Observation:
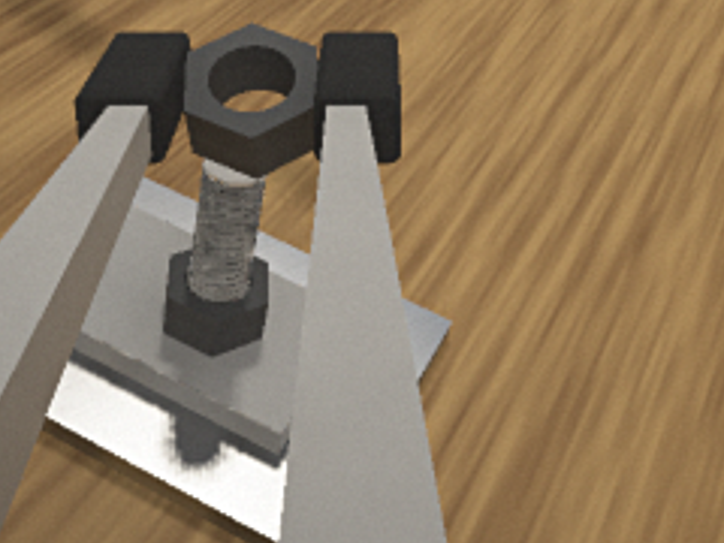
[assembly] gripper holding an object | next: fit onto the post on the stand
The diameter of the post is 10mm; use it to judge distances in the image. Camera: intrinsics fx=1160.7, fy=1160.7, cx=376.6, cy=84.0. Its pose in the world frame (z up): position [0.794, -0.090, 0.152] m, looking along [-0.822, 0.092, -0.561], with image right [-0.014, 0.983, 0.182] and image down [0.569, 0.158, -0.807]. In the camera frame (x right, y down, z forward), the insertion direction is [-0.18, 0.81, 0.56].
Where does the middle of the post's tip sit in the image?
(235,163)
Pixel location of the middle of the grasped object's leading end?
(257,122)
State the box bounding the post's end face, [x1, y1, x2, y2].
[203, 143, 267, 184]
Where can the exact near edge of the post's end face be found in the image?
(232,183)
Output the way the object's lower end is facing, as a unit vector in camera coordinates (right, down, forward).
[0.00, 0.65, 0.76]
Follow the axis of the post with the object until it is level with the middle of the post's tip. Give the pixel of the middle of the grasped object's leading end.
(237,246)
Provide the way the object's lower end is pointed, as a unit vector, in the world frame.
[-0.25, 0.17, -0.95]
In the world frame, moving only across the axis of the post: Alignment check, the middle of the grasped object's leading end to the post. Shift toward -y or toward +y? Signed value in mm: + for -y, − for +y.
2
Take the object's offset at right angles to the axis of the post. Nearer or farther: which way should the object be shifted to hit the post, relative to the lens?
Farther
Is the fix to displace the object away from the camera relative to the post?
Yes
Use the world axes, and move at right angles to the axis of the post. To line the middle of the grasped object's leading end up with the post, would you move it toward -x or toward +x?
-x
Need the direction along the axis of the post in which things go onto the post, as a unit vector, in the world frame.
[0.00, 0.00, -1.00]
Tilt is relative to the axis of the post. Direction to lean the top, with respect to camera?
Away from the camera.
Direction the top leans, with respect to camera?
Toward the camera.
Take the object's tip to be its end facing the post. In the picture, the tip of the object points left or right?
right
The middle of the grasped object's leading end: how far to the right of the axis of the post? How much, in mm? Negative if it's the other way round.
2
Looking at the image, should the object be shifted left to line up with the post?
Yes
